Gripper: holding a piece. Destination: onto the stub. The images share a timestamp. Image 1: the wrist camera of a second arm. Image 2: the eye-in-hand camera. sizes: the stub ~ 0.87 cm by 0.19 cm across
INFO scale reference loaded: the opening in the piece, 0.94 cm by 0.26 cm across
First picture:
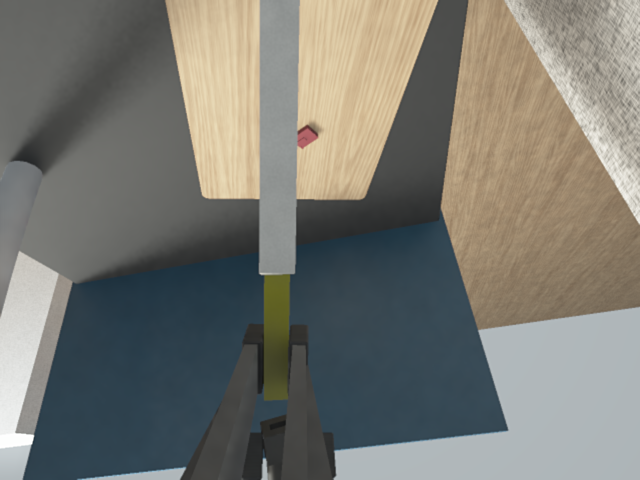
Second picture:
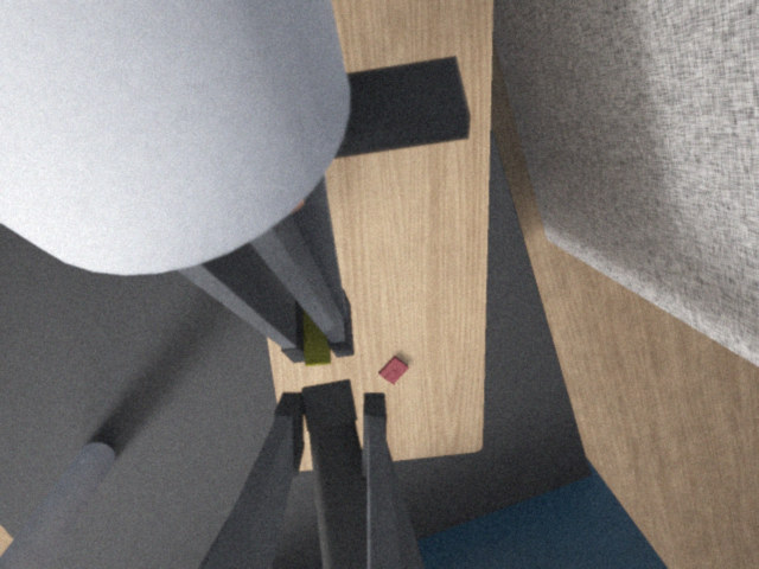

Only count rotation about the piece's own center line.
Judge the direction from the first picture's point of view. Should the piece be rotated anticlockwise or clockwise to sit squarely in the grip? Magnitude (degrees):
9° clockwise
